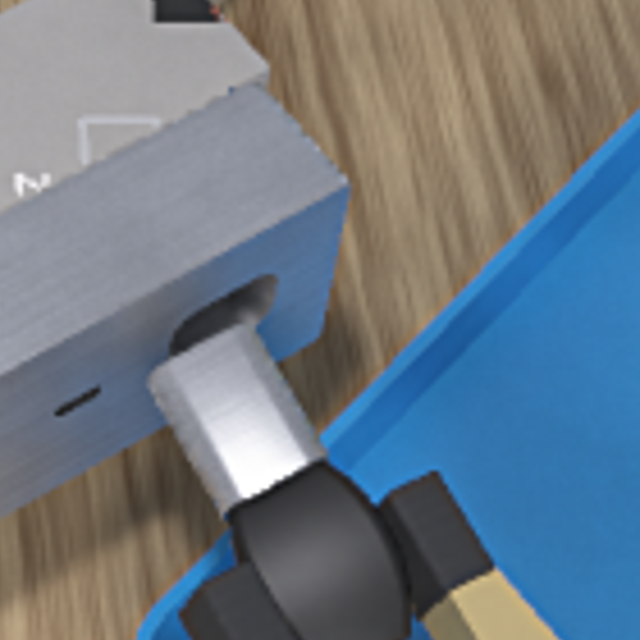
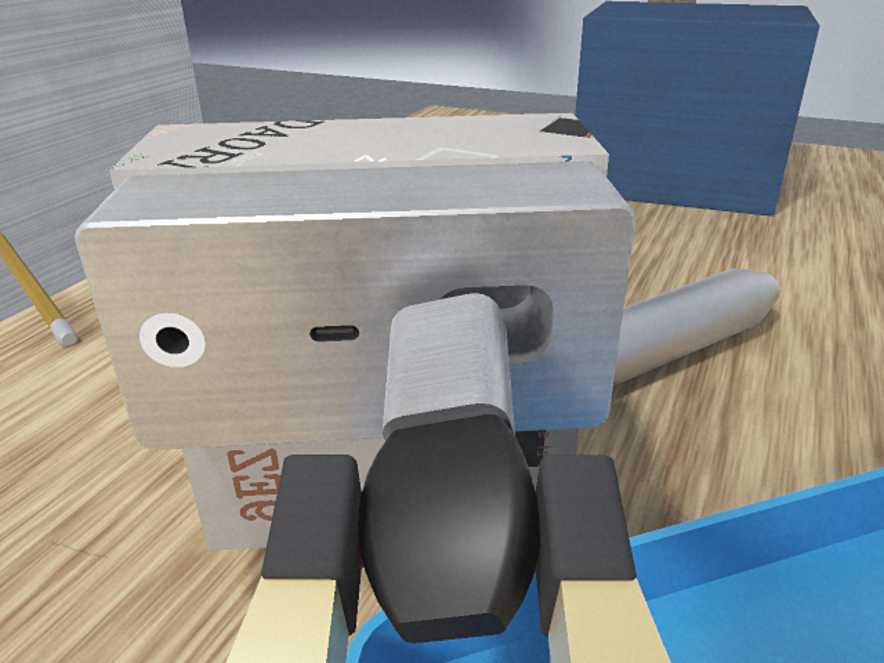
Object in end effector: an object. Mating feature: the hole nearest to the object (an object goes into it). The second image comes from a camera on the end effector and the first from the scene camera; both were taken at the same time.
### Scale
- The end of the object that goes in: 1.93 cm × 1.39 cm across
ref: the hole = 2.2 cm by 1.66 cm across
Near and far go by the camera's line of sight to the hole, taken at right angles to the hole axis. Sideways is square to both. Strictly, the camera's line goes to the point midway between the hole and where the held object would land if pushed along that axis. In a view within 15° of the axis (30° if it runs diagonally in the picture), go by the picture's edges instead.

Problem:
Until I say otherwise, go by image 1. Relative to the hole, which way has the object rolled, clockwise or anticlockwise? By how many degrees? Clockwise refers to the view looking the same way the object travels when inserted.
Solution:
15° anticlockwise
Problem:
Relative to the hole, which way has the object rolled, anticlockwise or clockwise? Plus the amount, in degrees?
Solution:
15° anticlockwise
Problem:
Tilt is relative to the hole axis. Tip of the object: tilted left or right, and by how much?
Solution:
Right by 9°
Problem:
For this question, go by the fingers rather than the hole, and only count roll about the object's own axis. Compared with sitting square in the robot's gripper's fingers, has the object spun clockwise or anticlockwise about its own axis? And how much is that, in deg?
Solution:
15° anticlockwise
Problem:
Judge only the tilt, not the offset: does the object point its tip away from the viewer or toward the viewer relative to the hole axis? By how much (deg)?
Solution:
11° toward
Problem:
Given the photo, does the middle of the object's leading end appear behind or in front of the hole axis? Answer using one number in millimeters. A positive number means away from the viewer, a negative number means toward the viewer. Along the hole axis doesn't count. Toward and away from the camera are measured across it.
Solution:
-6.1
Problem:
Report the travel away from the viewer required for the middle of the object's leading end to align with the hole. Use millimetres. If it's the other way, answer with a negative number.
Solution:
+6.1
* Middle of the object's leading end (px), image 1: (198, 354)
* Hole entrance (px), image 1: (222, 321)
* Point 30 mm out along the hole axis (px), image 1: (338, 460)
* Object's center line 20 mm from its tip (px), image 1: (262, 464)
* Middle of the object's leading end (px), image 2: (449, 326)
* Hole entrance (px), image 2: (493, 326)
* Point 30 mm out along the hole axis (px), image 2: (518, 429)
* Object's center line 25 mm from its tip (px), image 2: (449, 441)
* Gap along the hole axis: 4.2 mm
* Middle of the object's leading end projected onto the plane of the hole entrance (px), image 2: (447, 315)
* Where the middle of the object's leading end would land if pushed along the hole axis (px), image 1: (183, 334)
